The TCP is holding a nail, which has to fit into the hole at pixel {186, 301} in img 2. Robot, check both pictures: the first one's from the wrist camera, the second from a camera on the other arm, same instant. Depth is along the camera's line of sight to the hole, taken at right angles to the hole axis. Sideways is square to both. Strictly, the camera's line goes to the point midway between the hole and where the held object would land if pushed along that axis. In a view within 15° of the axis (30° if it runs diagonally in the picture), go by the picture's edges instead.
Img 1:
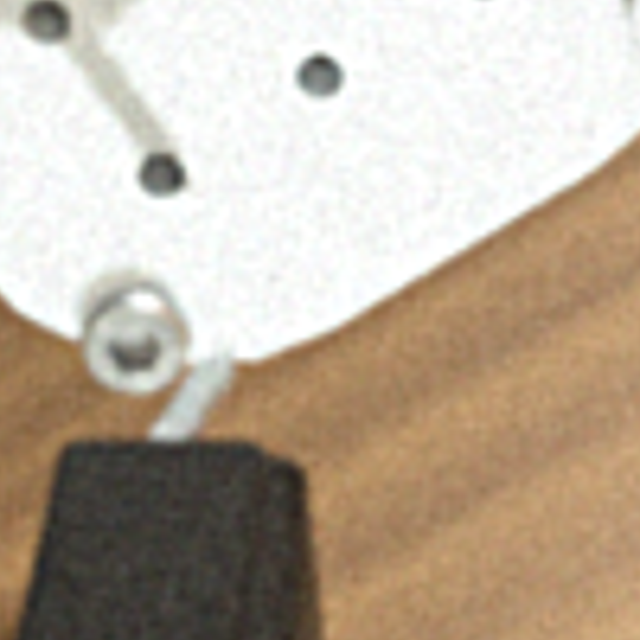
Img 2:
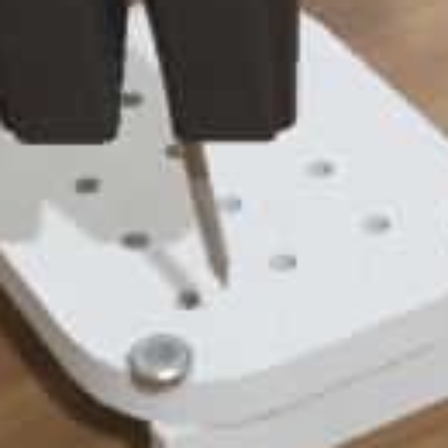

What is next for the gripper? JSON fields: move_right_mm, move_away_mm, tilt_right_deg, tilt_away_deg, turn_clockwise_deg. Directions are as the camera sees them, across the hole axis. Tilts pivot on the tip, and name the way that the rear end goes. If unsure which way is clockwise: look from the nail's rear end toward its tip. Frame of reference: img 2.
{"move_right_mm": -3.8, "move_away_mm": 7.3, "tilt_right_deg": 7, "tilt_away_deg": -1, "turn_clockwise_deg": 0}
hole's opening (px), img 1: (160, 176)
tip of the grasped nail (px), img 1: (230, 347)
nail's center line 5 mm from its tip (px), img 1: (203, 390)
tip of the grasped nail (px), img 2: (225, 288)
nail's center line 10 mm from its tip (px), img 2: (205, 204)
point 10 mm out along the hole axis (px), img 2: (179, 219)
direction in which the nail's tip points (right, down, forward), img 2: [0.21, 0.84, 0.49]
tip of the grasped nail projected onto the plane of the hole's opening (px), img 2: (229, 348)
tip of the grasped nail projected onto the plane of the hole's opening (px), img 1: (249, 288)
